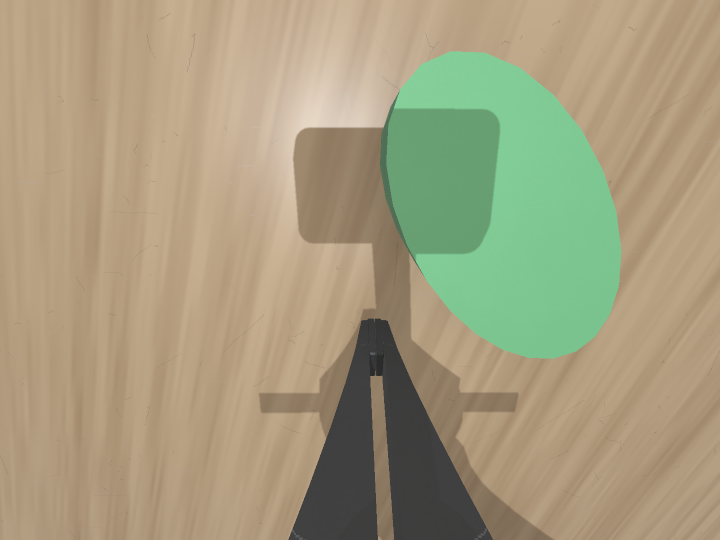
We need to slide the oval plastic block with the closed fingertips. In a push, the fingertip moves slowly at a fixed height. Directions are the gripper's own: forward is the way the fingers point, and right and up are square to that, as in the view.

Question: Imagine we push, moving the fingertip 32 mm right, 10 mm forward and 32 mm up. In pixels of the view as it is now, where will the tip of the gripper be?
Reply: (463, 248)

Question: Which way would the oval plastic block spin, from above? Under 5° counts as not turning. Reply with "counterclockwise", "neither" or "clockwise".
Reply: neither

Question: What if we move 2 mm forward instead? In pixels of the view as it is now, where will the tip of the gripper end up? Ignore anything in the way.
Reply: (373, 325)
